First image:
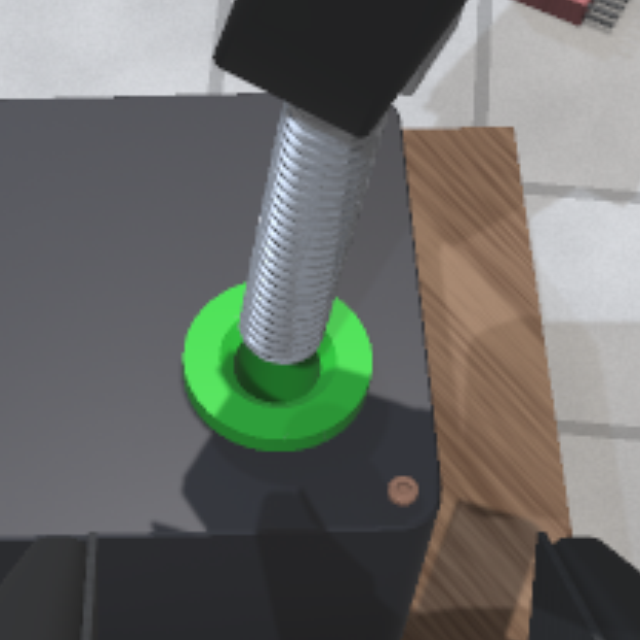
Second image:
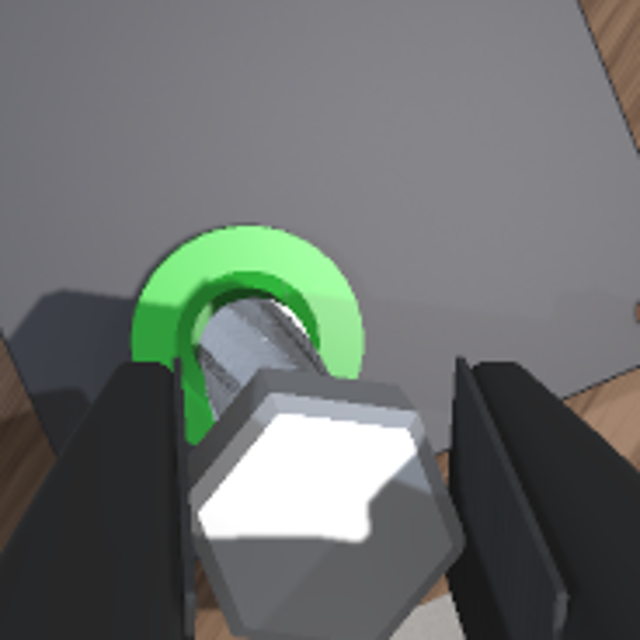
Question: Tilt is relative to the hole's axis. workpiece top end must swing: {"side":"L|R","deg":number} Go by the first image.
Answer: {"side":"L","deg":4}
